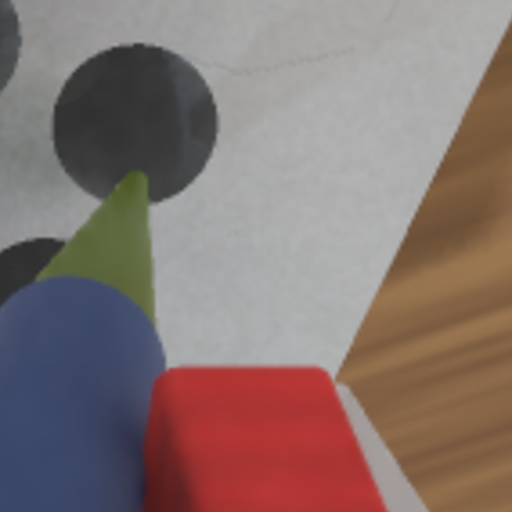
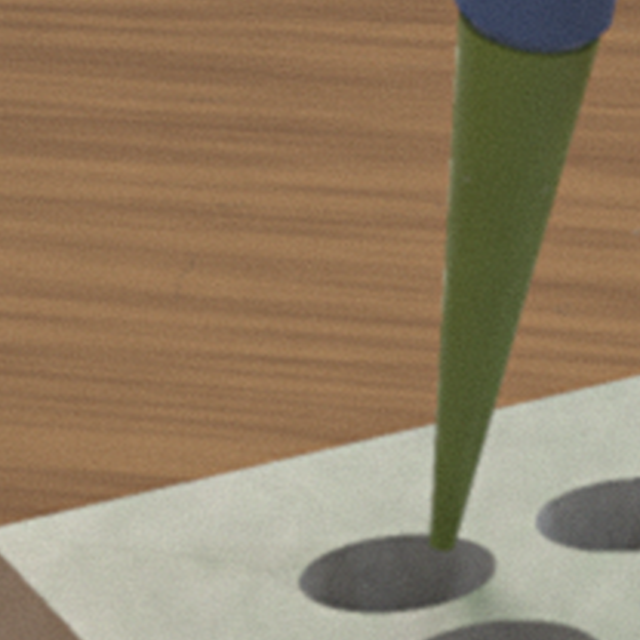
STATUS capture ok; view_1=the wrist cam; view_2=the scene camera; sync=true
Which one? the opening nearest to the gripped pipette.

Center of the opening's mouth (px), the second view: [397, 572]
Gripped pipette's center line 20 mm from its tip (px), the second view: [489, 265]
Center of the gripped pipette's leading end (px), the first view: [135, 181]
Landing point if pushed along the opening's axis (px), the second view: [442, 549]
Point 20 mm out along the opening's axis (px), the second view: [362, 260]
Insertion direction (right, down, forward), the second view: [0.05, 0.90, 0.44]
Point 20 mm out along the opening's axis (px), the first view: [212, 195]
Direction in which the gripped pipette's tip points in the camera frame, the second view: [-0.20, 0.79, 0.58]
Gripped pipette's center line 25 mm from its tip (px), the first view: [99, 288]
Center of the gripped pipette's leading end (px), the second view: [442, 543]

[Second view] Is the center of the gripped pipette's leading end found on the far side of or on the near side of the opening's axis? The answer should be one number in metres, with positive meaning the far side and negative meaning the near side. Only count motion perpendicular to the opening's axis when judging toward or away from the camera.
+0.003
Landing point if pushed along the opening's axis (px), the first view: [134, 180]

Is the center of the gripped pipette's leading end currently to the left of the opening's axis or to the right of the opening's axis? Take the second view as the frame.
Right

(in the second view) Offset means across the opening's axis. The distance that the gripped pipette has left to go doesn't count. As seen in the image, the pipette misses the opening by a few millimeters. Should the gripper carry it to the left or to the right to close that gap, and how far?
To the left, 3 mm

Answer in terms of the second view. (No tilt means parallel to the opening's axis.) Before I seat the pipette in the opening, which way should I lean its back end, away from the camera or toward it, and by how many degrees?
Away from the camera, by 12 degrees.
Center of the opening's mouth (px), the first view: [134, 125]

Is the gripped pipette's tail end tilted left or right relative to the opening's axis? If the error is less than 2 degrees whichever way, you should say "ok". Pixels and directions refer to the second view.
Right

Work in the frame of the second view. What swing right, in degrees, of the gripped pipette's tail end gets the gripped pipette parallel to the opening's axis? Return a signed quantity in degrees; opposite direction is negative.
-13
